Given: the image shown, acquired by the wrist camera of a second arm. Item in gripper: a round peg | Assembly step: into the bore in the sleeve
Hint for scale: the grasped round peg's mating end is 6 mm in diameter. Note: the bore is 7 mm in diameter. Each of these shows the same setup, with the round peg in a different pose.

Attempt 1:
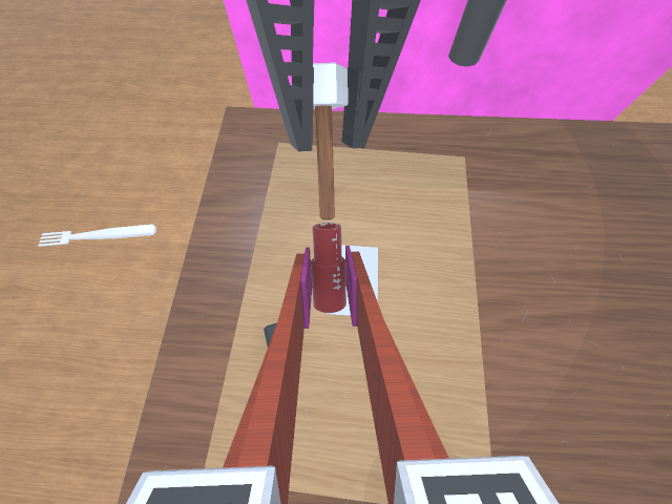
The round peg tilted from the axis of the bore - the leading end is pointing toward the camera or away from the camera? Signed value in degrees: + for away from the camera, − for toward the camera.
0
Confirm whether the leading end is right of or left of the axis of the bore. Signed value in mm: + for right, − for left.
0

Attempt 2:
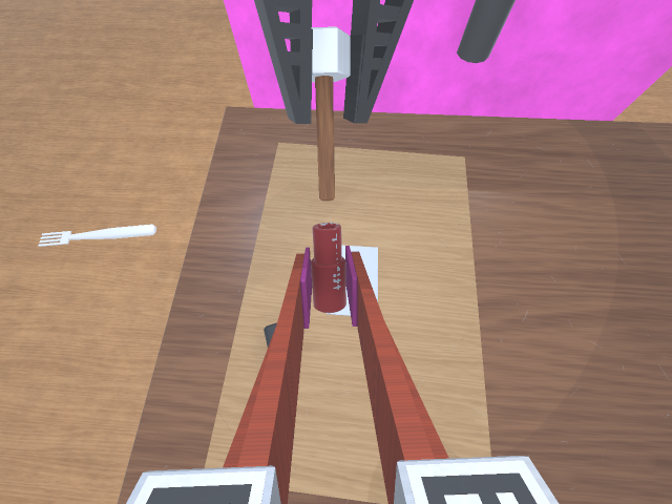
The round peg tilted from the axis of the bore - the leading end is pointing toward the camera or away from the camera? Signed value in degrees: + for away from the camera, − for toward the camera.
0
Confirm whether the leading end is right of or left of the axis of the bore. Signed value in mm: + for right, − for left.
+1

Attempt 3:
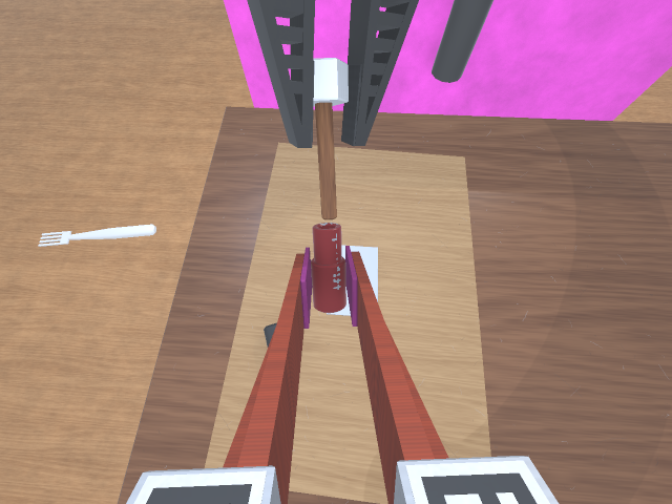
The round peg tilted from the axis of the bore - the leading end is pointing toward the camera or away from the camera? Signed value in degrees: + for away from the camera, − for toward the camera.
-1
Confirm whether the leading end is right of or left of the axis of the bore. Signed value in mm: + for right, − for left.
+1

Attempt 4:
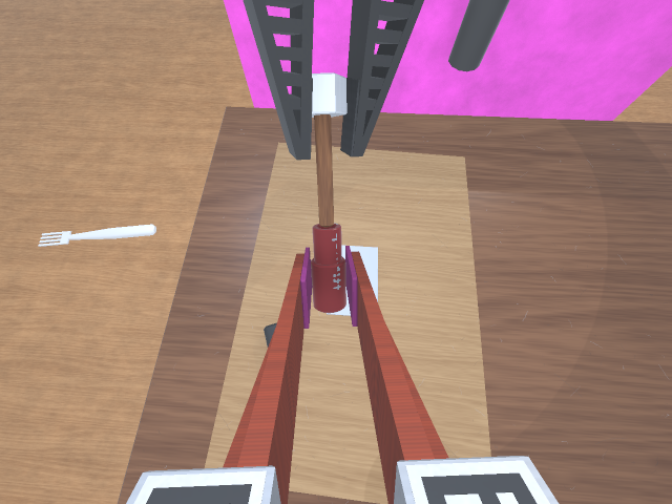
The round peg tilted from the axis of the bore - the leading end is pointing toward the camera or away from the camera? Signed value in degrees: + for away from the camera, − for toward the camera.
0
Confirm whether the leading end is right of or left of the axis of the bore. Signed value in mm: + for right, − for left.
0

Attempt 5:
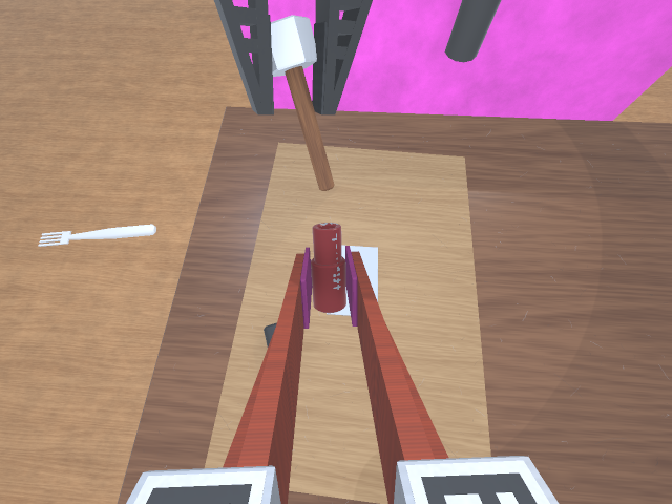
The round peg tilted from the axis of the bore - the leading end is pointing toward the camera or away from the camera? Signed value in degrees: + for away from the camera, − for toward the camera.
+6
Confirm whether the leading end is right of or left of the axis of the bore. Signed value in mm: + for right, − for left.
+1

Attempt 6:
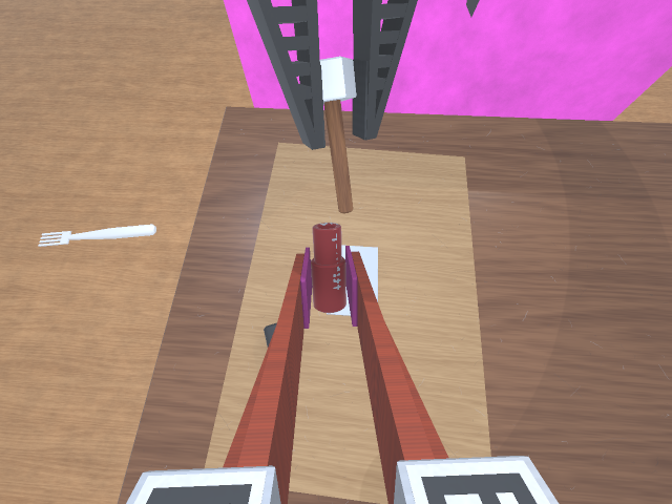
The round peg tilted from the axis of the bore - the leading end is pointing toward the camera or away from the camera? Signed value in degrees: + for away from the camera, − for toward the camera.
+3
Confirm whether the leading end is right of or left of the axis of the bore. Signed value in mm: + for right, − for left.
+8

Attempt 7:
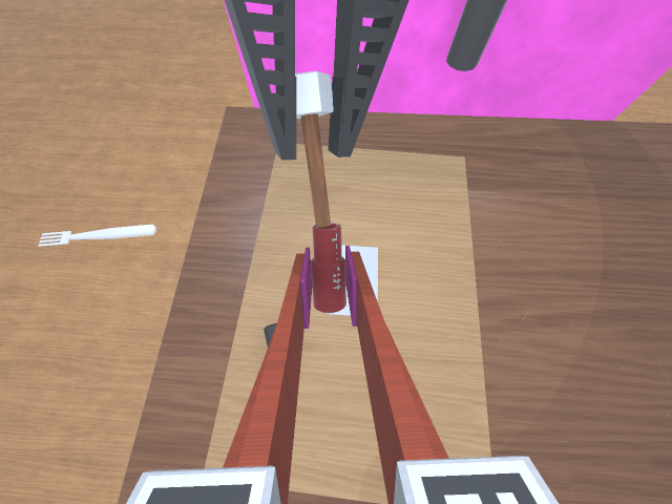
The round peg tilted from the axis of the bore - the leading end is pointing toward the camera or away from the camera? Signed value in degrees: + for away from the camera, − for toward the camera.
0
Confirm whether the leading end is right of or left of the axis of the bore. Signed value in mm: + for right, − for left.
-1

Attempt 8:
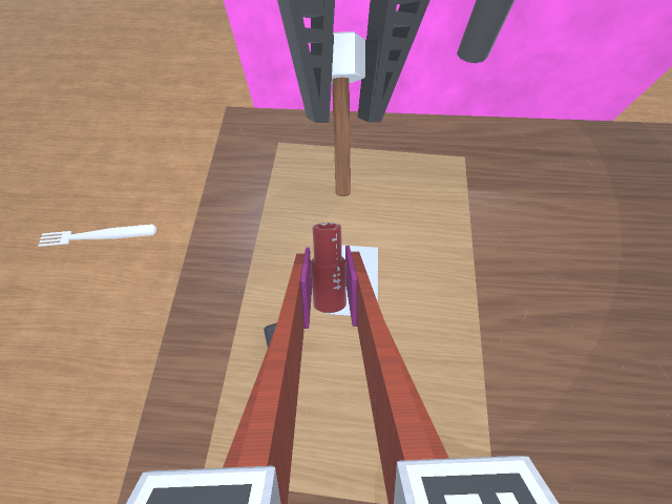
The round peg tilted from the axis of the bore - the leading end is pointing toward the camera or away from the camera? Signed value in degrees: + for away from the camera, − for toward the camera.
0
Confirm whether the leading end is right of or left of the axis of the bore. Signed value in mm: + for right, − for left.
+7
